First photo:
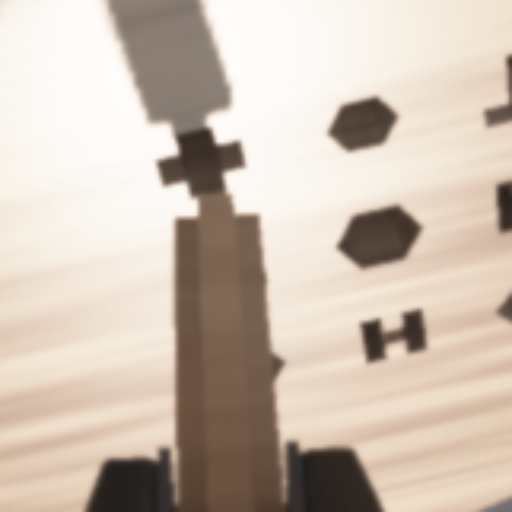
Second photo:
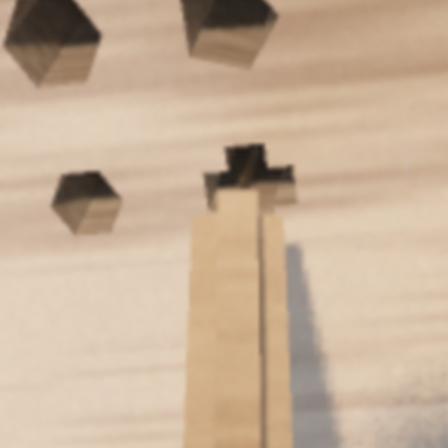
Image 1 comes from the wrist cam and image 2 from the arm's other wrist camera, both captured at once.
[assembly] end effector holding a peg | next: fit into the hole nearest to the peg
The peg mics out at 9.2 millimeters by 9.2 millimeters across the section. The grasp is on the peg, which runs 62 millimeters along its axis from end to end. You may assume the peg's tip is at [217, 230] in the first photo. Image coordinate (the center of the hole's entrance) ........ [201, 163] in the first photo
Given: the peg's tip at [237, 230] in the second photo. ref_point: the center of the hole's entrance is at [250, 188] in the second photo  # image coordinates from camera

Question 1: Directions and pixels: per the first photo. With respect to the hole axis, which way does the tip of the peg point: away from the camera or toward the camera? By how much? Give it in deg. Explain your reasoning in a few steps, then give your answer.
Tip at [217, 230]
30 mm back along its center line: [226, 411]
If it were straight, that would be at [265, 447]
The difference has a component of 37.9 px toward the camera
At about 6.88 px/mm, that's 37.9 / 6.88 = 5.5 mm
Its back end leans asin(5.5 / 30) = 11° that way, so its tip points away from the camera
Answer: 11° away
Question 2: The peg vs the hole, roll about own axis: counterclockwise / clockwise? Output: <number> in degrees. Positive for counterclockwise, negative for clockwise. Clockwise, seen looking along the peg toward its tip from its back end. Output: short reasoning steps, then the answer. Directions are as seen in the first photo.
Across its tip, its midline runs from [173, 232] to [260, 227]
Matched to the hole, that would run from [174, 237] to [259, 222]
So it's rolled about 9° clockwise
Answer: -9
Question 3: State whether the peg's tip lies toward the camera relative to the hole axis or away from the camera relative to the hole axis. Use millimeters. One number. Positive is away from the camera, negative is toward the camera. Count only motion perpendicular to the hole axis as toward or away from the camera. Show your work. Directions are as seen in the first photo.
The first photo: tip at [217, 230], hole at [201, 163]
The second photo: tip at [237, 230], hole at [250, 188]
Let g be the gap along the axis, d the offset away from the first photo's camera, and s the offset to the right in the first photo
s ≈ 0.1 mm
In the first photo it looks 7.1 mm out along the axis: 0.66 g + 0.75 d = 7.1
In the second photo it looks 4.3 mm out along the axis: 0.39 g - 0.85 d + 0.34 s = 4.3
Solving: g = 10.8 mm, d = -0.1 mm
Answer: -0.1
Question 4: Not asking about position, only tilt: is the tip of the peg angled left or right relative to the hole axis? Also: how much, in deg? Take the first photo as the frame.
5° right
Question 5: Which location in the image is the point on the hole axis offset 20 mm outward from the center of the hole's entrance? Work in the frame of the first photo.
[229, 291]
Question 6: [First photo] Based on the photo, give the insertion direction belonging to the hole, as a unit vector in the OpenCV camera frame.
[-0.14, -0.73, 0.66]
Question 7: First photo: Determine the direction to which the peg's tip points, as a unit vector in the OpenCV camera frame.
[-0.02, -0.62, 0.78]
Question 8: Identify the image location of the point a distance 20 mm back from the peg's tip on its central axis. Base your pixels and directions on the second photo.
[237, 355]
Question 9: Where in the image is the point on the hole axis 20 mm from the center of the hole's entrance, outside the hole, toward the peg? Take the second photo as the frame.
[227, 270]
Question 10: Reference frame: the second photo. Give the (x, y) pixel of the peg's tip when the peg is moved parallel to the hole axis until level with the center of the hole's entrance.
[249, 188]
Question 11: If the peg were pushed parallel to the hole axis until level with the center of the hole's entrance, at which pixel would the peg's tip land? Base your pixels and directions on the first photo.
[202, 163]
